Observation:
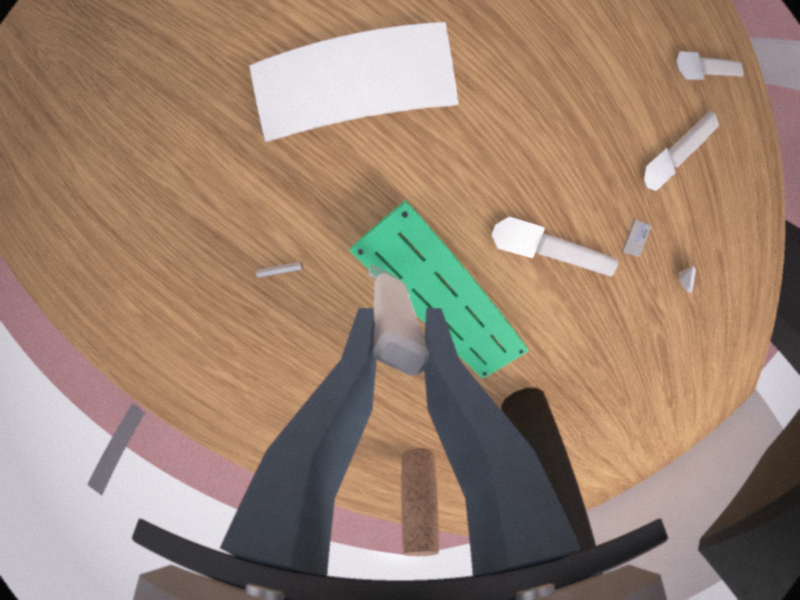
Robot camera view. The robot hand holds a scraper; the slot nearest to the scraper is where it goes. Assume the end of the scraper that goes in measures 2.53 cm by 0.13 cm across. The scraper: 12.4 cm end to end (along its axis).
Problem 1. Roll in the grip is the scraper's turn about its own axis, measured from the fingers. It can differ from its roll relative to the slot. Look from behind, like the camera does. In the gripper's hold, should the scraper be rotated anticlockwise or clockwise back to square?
It should be rotated anticlockwise by 30 degrees.
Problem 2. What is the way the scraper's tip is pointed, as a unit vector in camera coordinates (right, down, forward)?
[-0.07, -0.28, 0.96]
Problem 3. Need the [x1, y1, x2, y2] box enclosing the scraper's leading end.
[381, 268, 392, 275]
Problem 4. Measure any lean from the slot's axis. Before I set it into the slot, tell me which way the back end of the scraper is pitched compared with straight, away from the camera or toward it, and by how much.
Toward the camera by 17°
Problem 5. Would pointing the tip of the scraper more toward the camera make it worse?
No
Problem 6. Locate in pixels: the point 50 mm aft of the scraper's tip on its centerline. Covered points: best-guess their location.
(390, 290)
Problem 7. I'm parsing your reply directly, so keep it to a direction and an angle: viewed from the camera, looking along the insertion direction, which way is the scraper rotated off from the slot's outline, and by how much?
counterclockwise 18°
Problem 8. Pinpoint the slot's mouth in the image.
(389, 265)
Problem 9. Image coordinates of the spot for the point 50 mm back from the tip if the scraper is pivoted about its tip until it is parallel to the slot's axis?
(383, 315)
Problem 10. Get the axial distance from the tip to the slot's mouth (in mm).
3.8 mm
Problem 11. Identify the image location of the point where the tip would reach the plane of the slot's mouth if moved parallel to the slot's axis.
(387, 269)
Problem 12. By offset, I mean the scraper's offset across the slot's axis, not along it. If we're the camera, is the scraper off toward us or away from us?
away from us
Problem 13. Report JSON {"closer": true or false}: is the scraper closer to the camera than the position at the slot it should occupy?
{"closer": false}
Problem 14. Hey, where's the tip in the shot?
(387, 271)
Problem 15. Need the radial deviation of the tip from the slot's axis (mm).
2.8 mm
